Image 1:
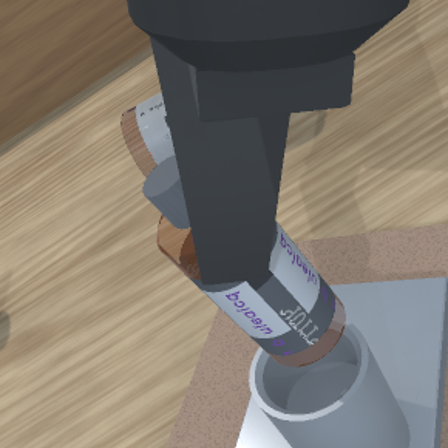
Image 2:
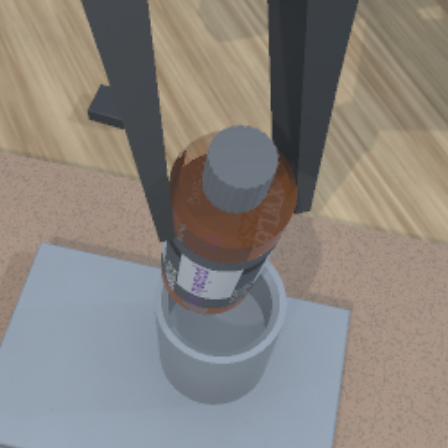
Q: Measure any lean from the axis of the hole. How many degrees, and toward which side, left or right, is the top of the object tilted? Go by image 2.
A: 4 degrees, right
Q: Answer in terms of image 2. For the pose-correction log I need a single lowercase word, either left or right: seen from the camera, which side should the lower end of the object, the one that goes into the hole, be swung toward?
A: right
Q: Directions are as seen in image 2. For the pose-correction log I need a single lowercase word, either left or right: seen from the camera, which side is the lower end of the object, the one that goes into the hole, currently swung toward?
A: left
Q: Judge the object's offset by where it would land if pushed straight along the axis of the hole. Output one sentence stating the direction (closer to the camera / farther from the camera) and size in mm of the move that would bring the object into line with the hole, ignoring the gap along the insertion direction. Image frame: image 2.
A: Move it 4.1 mm closer to the camera.
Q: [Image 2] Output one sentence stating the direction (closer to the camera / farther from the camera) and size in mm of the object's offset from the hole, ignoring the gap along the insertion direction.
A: The object is 4.1 mm farther from the camera.
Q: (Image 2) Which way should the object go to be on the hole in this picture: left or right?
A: right
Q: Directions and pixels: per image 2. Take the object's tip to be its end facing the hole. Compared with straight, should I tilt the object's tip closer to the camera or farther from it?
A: Closer to the camera.
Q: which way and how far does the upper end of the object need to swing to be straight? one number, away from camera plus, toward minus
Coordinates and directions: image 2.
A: +7°
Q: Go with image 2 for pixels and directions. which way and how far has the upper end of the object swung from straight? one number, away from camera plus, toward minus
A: -7°
